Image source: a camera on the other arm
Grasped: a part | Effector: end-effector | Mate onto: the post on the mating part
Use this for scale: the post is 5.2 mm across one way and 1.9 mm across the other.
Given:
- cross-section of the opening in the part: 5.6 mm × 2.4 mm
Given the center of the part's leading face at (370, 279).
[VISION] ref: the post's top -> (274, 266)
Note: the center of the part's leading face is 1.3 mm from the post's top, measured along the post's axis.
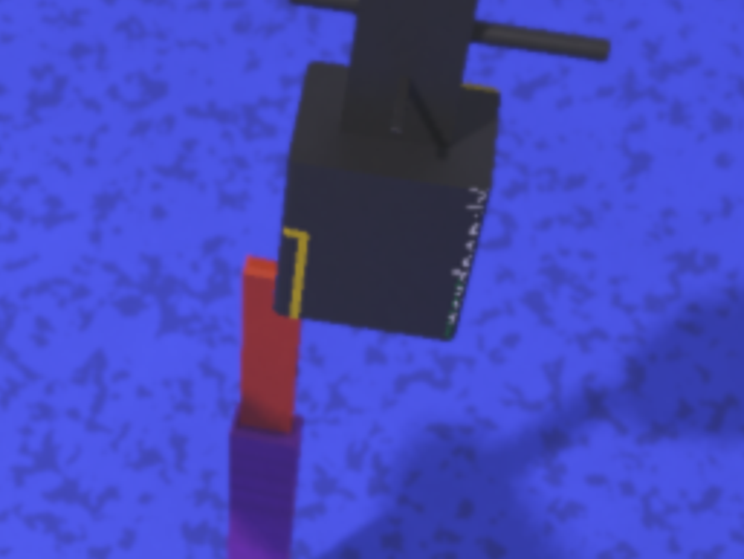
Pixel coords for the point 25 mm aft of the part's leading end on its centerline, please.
(412, 32)

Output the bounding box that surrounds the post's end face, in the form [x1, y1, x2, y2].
[249, 257, 300, 275]

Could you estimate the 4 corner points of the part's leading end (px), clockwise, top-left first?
(291, 216), (465, 243), (454, 345), (270, 316)

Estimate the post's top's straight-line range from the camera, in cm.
12.9 cm

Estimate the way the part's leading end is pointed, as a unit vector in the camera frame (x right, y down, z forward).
[-0.06, 0.61, 0.79]

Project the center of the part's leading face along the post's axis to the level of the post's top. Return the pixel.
(369, 288)

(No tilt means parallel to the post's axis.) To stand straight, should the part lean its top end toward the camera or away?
toward

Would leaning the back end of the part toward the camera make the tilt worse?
No

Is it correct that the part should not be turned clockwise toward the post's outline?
No

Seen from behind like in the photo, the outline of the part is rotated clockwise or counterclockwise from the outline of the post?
counterclockwise

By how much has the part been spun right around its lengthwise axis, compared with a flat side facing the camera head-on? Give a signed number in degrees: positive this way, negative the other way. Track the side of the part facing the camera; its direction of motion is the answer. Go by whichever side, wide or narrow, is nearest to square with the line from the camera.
+1

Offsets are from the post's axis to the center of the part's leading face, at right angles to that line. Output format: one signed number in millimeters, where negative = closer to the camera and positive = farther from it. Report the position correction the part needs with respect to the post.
1.2

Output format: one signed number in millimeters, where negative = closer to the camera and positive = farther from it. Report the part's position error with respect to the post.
-1.2
